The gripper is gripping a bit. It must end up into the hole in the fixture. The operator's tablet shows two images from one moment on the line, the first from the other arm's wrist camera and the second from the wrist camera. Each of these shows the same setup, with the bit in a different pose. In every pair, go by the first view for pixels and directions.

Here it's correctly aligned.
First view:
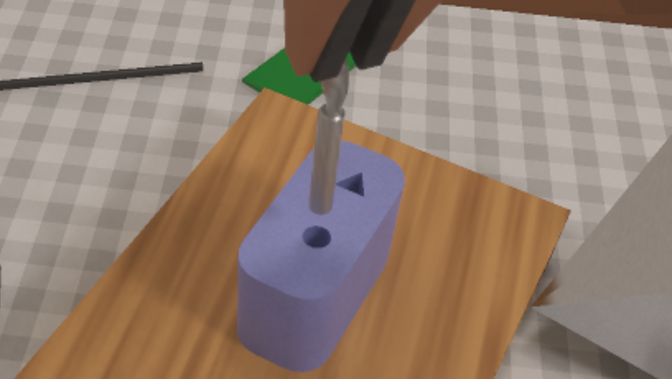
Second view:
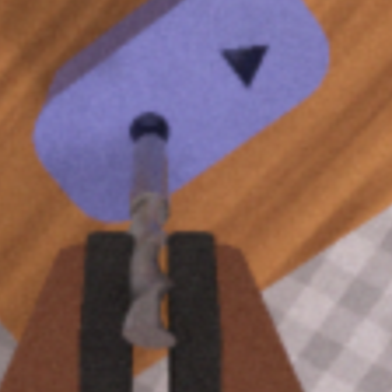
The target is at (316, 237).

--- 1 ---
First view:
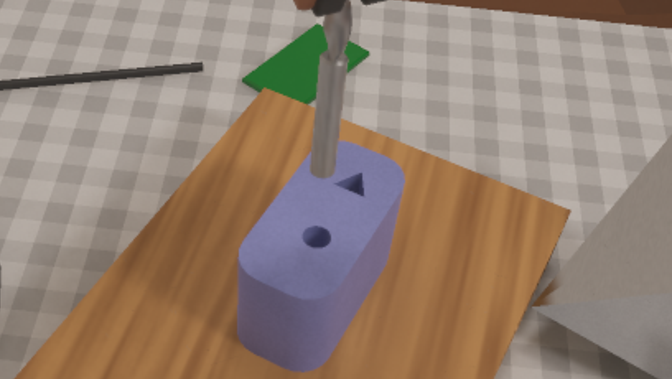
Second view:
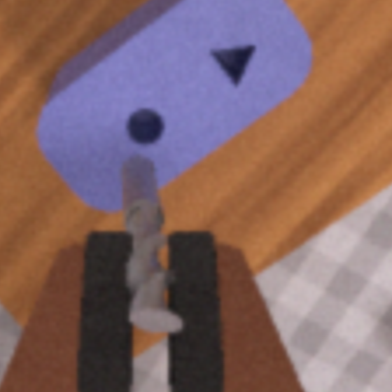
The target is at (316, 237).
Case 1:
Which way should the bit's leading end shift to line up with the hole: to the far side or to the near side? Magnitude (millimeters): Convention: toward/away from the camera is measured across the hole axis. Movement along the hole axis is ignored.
far side, 1.2 mm
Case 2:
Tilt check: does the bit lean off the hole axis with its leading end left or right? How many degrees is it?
right, 1 degree
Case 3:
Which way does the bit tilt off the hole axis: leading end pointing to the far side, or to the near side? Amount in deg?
near side, 5 degrees
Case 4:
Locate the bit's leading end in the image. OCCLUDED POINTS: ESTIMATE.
(322, 171)
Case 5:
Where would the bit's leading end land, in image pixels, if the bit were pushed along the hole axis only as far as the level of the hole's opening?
(314, 241)

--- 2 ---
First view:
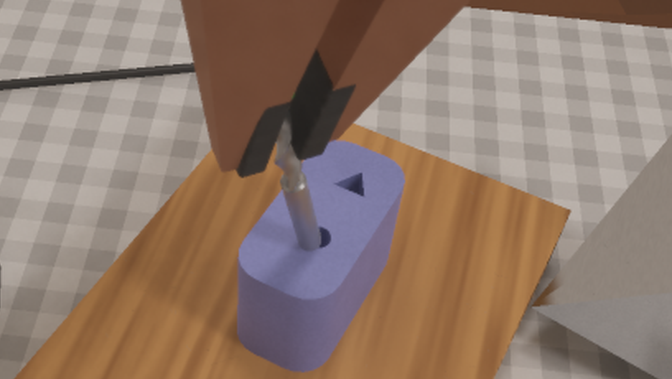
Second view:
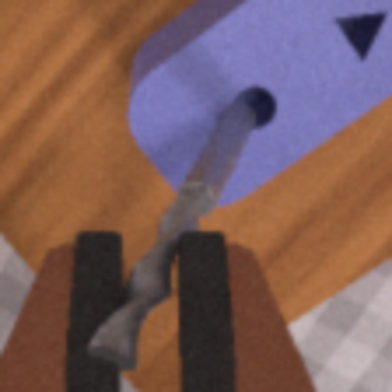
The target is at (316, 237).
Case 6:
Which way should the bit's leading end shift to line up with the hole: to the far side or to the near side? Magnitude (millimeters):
far side, 2.2 mm
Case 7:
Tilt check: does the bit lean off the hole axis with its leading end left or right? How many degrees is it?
right, 10 degrees
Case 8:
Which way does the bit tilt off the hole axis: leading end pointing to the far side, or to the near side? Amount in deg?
far side, 15 degrees
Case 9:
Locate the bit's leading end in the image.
(310, 241)
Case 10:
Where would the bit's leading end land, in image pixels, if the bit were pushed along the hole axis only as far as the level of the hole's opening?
(309, 244)

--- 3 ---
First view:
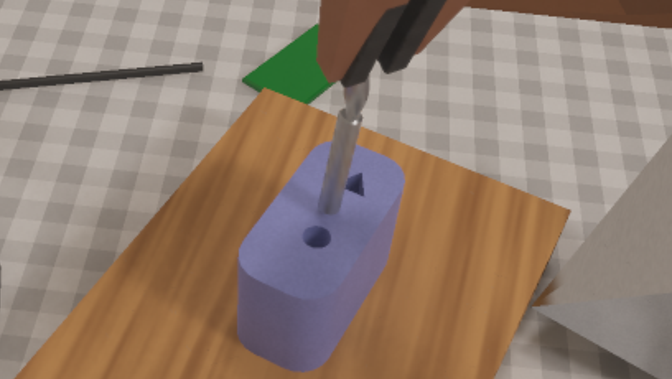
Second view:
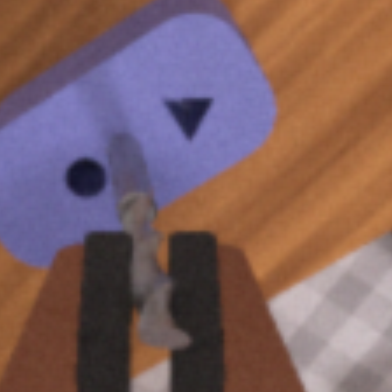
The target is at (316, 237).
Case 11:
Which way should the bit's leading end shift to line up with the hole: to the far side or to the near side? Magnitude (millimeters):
near side, 7.4 mm
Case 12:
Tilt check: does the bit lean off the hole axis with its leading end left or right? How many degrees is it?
left, 4 degrees
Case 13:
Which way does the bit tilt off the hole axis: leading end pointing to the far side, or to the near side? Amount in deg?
near side, 3 degrees
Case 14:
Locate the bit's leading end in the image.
(328, 208)
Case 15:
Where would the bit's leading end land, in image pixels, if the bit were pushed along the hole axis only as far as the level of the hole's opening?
(328, 212)
